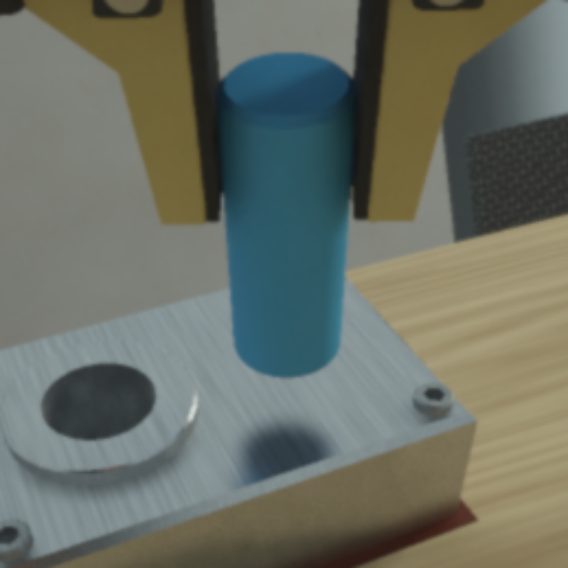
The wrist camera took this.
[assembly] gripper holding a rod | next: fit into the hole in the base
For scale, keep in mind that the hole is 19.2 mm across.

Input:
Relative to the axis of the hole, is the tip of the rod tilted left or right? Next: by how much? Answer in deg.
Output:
Right, 1°

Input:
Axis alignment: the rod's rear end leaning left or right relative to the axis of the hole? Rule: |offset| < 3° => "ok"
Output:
ok

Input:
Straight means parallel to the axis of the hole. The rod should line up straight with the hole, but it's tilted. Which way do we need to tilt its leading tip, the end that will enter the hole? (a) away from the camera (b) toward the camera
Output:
b

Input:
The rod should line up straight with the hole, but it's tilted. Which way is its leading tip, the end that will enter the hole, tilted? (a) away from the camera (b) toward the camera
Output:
a

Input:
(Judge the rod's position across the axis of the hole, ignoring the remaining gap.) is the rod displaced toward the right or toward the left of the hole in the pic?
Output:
toward the right
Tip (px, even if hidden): (286, 343)
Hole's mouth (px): (98, 399)
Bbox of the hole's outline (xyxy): [40, 362, 156, 440]
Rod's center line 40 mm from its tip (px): (286, 112)
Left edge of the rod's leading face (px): (240, 348)
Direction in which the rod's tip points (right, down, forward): [0.04, 0.63, 0.77]
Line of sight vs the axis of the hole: 49°
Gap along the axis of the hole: 8.9 mm
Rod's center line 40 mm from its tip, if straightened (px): (287, 96)
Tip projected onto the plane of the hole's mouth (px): (286, 385)
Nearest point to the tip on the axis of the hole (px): (90, 358)
